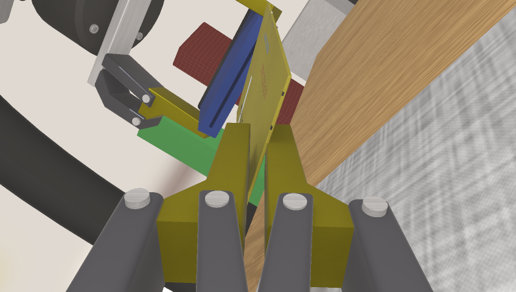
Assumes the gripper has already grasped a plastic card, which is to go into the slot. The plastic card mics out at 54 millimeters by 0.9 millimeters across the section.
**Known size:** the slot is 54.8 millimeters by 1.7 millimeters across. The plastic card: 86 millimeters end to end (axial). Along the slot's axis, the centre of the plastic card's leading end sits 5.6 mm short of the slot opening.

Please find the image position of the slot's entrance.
(235, 80)
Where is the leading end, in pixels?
(251, 61)
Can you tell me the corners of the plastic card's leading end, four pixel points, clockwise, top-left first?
(266, 5), (268, 6), (239, 110), (237, 109)
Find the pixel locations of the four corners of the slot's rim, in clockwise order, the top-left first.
(261, 30), (265, 32), (212, 127), (209, 125)
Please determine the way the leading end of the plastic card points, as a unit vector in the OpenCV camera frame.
[-0.03, -0.52, 0.85]
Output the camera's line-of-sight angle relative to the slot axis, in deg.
15.0°
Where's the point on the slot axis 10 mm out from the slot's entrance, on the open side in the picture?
(237, 86)
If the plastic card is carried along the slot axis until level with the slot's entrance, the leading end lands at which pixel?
(250, 59)
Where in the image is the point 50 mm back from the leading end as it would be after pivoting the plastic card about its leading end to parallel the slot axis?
(264, 92)
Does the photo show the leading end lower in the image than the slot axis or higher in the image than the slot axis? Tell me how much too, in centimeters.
Higher, 1.04 cm
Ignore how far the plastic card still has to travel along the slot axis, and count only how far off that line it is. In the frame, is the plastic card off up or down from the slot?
up
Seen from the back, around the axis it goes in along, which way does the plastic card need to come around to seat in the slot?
Clockwise
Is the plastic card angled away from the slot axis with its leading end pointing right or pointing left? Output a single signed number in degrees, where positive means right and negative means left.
3.9
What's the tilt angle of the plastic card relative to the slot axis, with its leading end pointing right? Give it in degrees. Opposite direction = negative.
3.9
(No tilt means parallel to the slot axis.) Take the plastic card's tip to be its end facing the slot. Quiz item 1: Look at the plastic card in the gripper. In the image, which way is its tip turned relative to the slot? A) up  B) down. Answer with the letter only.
A
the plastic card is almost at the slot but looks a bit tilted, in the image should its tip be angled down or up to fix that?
its tip should be angled down.
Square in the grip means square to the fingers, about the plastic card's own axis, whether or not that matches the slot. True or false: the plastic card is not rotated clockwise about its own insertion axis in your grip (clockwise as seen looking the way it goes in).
False
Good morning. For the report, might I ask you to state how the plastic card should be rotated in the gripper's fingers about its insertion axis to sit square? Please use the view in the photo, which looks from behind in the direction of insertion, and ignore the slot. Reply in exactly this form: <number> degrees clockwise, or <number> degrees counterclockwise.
14.1 degrees counterclockwise
